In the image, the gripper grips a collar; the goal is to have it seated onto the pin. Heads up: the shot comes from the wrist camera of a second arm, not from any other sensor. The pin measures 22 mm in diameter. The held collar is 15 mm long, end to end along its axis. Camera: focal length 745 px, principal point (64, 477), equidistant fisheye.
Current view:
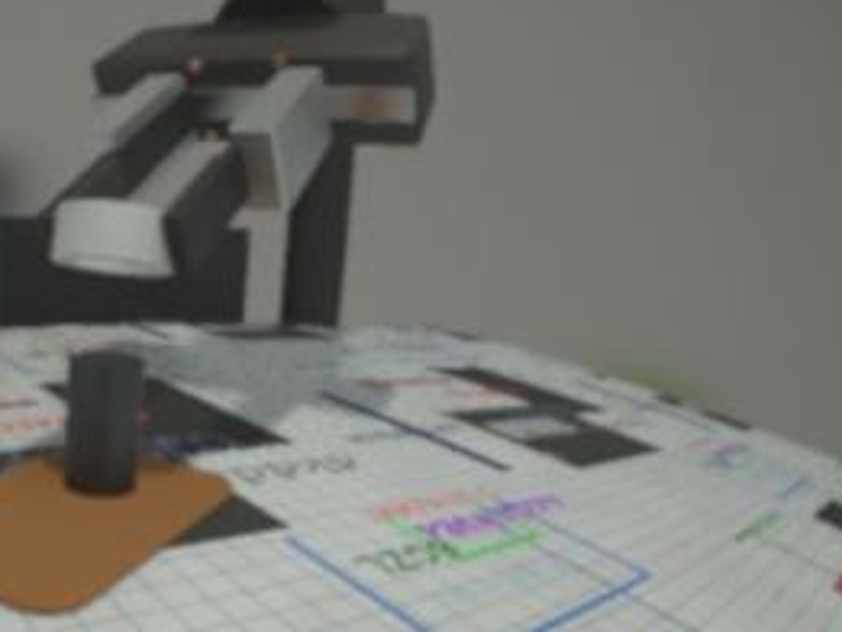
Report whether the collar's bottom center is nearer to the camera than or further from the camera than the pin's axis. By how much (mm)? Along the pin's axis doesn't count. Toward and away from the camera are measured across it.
Unclear from this view: somewhere between 18.0 mm nearer and 2.0 mm further. A closer look or another angle would help.
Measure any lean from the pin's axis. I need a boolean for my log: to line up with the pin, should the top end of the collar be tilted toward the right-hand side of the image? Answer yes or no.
no
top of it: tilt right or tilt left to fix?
left
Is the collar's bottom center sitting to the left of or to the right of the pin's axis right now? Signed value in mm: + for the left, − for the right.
-0.4
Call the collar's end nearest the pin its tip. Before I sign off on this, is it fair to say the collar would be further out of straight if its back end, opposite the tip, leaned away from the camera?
Yes
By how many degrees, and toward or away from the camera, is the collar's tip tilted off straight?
11 degrees, toward the camera.
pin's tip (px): (106, 358)
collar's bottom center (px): (111, 265)
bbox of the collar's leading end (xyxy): [51, 254, 171, 275]
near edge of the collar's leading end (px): (113, 257)
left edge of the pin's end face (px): (67, 356)
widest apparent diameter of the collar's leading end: 121 px
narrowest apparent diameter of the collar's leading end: 15 px
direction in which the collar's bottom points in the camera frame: [-0.11, 0.98, 0.16]
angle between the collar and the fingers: 48°
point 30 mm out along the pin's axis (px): (111, 253)
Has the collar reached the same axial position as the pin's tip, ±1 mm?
no
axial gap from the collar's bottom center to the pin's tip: 26.7 mm
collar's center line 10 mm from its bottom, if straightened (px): (113, 229)
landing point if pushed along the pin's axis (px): (107, 360)
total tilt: 12°
